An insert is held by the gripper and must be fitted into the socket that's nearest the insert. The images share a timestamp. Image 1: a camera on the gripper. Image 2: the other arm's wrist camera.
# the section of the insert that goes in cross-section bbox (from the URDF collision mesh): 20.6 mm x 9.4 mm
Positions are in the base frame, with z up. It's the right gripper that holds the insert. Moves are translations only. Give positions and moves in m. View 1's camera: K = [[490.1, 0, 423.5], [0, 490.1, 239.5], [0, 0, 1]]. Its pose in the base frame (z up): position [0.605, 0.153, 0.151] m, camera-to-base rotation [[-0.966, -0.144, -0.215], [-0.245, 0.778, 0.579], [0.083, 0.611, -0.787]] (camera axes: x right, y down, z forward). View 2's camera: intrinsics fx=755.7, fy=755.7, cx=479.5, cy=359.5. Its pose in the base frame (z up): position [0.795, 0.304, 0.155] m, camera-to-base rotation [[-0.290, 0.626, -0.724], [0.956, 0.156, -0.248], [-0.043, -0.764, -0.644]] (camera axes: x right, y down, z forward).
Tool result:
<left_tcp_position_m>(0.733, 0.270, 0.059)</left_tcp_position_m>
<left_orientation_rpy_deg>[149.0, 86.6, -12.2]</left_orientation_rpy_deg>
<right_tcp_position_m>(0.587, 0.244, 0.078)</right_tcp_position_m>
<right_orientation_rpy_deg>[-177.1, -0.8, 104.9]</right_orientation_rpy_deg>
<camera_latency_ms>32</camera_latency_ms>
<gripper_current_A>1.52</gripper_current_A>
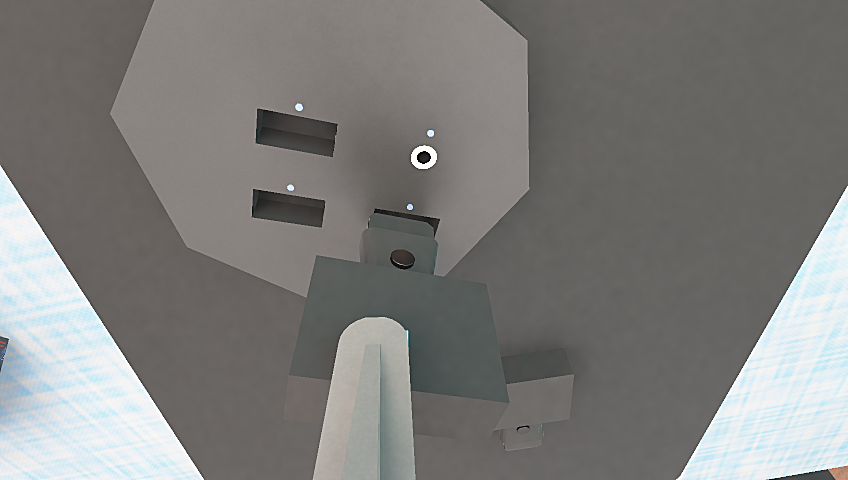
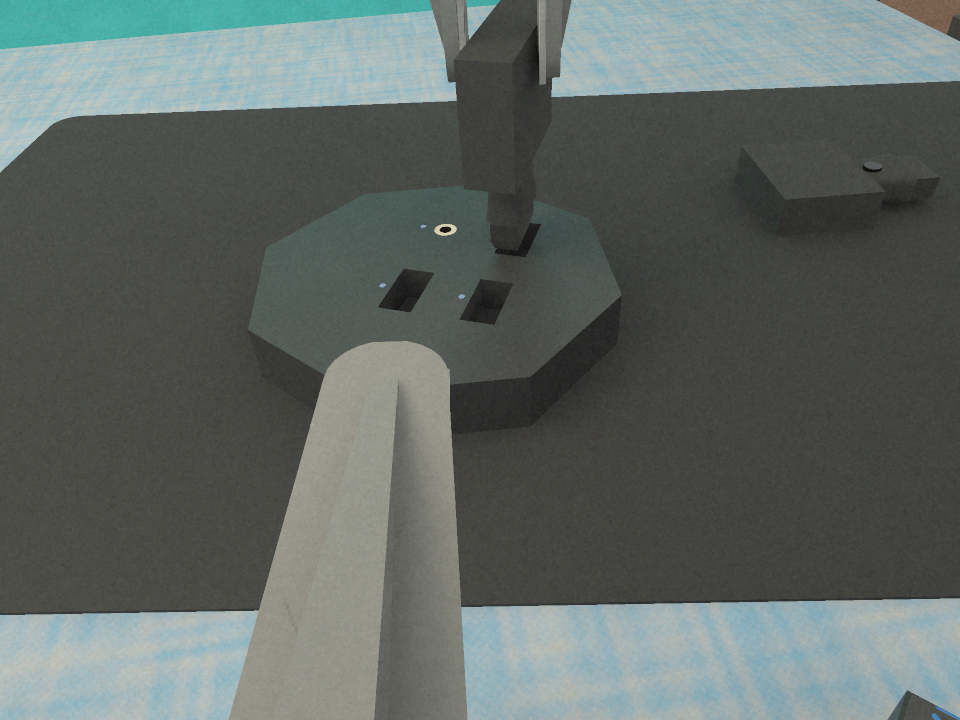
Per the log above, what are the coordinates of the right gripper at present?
(0.587, 0.244, 0.078)

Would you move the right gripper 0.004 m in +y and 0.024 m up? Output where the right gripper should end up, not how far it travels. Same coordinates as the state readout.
(0.587, 0.248, 0.102)

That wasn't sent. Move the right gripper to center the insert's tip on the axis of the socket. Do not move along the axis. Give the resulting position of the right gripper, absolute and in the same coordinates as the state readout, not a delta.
(0.585, 0.245, 0.078)
